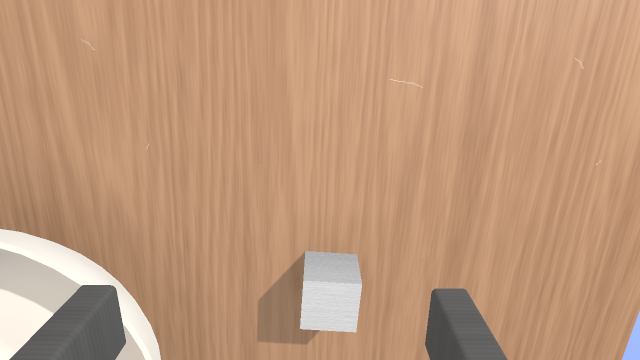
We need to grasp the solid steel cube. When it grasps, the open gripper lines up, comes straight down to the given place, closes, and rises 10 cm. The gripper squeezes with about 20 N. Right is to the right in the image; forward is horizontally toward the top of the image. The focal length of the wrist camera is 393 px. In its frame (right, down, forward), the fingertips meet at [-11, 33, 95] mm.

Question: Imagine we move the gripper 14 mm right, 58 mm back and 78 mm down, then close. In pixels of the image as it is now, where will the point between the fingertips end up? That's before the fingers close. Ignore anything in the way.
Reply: [326, 309]

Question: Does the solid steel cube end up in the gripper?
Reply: No.

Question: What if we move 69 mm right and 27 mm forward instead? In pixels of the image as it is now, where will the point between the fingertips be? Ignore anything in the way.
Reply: [585, 212]

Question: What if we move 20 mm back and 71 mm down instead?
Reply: [294, 246]

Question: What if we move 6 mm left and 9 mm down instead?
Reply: [257, 294]
